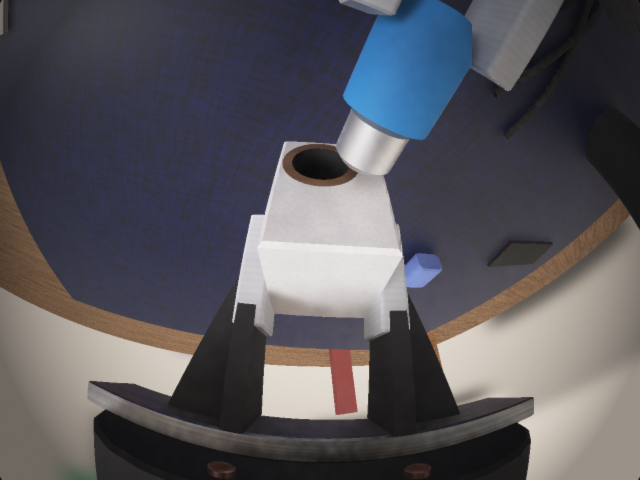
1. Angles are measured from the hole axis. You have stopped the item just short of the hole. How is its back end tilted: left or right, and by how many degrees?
Right, 14.2°
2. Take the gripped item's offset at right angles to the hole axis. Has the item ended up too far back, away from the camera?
No
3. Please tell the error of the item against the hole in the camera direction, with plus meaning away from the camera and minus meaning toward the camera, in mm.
-1.6 mm
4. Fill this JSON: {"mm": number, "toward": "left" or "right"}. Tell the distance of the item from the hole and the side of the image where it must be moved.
{"mm": 9.5, "toward": "left"}
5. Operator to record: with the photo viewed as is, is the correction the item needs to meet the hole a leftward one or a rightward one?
Leftward
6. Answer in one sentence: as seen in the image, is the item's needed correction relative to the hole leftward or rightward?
Its needed correction is leftward.
